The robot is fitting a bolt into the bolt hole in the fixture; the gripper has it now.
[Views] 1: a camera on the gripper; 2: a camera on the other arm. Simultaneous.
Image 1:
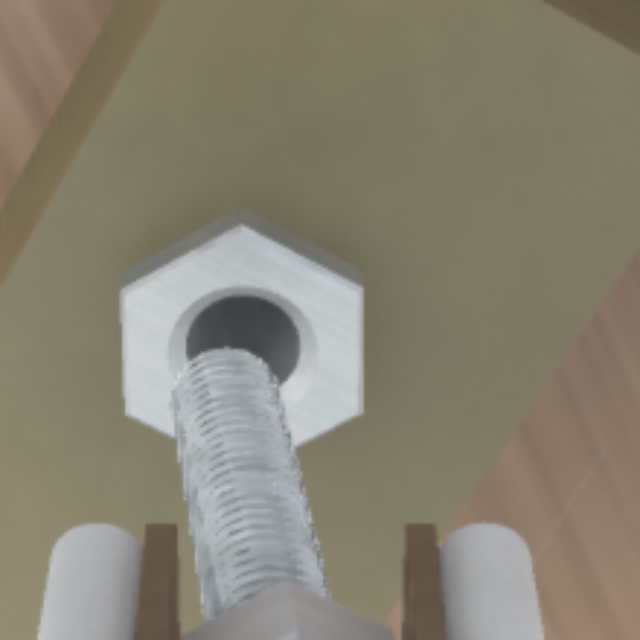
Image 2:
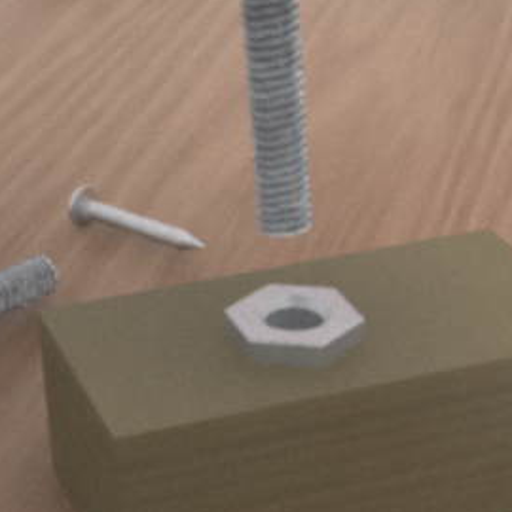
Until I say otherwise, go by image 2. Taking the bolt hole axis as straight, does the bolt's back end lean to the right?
no
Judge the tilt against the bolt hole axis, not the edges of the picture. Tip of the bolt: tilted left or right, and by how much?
Right by 5.2°
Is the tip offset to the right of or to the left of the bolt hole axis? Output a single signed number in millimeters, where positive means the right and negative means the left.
-1.7
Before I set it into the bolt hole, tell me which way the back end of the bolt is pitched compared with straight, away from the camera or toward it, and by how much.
Away from the camera by 4.1°
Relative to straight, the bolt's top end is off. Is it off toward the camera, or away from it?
away
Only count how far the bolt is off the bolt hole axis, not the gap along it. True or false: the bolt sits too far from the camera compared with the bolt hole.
False
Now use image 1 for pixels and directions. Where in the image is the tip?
(224, 395)
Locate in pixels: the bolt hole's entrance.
(243, 354)
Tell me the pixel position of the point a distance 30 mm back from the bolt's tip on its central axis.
(269, 616)
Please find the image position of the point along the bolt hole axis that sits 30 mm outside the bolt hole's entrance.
(235, 551)
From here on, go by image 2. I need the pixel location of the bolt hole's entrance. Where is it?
(294, 312)
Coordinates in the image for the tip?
(284, 227)
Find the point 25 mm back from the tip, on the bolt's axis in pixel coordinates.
(272, 43)
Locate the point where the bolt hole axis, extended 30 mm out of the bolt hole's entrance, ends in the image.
(300, 113)
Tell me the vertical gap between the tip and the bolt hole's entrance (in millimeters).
15.2 mm
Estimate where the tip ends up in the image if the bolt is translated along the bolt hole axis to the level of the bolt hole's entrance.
(282, 324)
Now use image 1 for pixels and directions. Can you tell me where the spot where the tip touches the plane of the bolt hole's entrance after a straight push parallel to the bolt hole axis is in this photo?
(229, 305)
